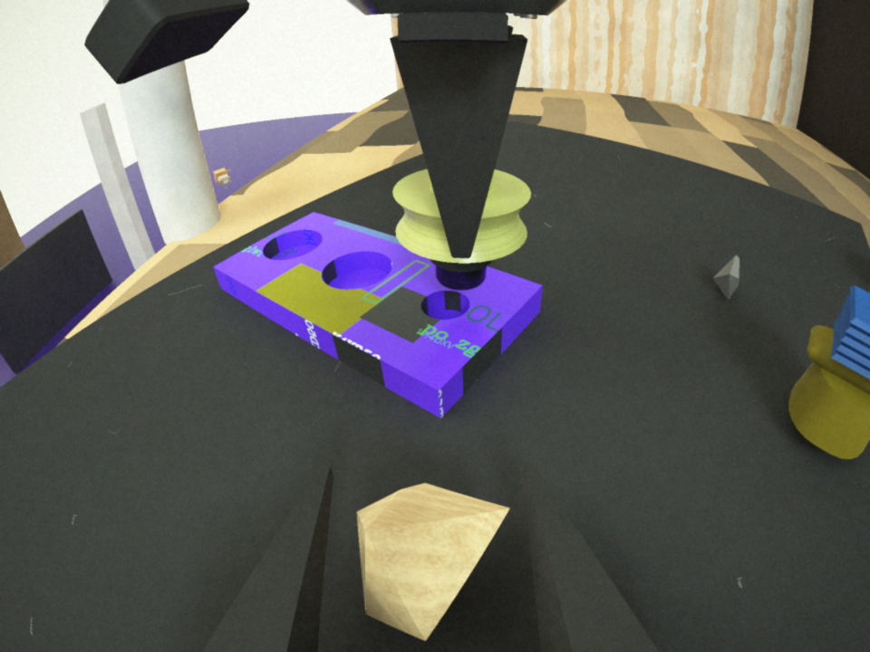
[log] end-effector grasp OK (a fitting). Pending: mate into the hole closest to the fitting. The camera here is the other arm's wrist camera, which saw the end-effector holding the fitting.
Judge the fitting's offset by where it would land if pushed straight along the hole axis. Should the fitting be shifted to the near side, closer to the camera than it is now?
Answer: No
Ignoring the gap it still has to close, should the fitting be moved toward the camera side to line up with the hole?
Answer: No
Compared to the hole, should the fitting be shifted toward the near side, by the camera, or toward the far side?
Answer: Toward the far side, 1.1 mm.
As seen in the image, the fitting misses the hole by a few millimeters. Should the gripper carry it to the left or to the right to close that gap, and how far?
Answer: To the left, 6.8 mm
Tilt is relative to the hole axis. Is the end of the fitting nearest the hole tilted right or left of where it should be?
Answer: left
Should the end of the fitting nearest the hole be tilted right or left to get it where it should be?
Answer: right
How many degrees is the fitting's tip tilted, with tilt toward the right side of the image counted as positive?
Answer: -2°
